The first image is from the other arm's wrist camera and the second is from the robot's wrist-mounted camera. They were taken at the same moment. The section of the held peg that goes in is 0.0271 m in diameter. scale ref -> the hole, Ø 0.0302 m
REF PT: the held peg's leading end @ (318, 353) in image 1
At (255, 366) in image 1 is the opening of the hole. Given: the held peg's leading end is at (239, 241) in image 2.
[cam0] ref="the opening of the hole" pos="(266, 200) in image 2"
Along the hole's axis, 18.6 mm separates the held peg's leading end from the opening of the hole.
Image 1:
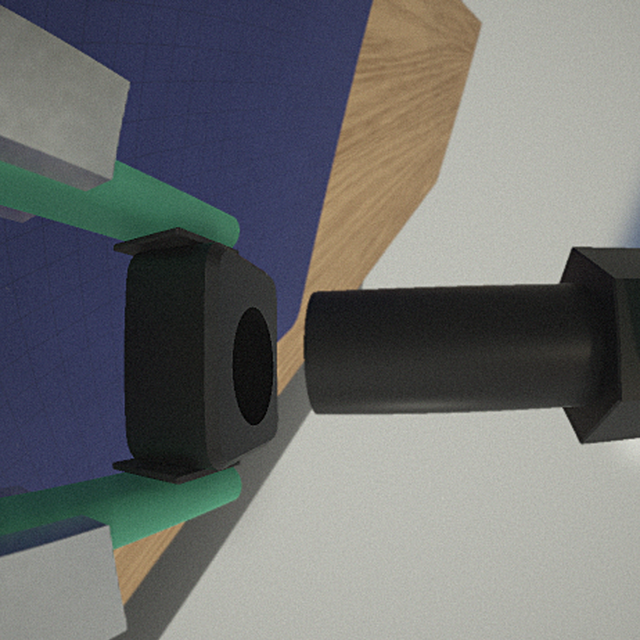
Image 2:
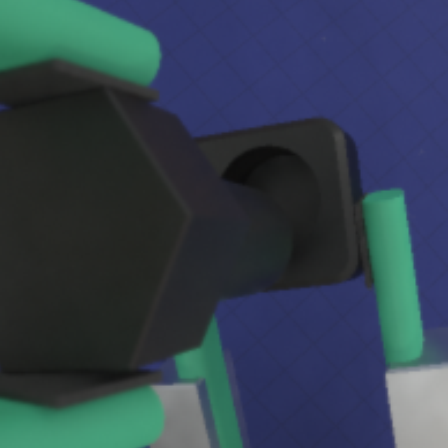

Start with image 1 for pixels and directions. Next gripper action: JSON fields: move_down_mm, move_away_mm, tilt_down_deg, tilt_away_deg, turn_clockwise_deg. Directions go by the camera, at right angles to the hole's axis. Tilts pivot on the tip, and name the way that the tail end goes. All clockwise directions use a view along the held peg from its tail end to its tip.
{"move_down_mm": 2.9, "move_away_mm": 10.9, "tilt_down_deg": 0, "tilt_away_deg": 0, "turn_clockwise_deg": 0}
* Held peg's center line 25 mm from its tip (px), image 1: (432, 350)
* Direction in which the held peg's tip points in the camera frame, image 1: [-0.98, 0.03, 0.18]
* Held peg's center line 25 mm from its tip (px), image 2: (202, 240)
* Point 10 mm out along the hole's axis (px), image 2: (255, 198)
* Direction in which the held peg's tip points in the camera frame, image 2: [0.21, 0.06, 0.97]
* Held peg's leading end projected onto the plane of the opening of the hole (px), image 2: (261, 241)
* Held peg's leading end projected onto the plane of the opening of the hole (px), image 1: (239, 354)
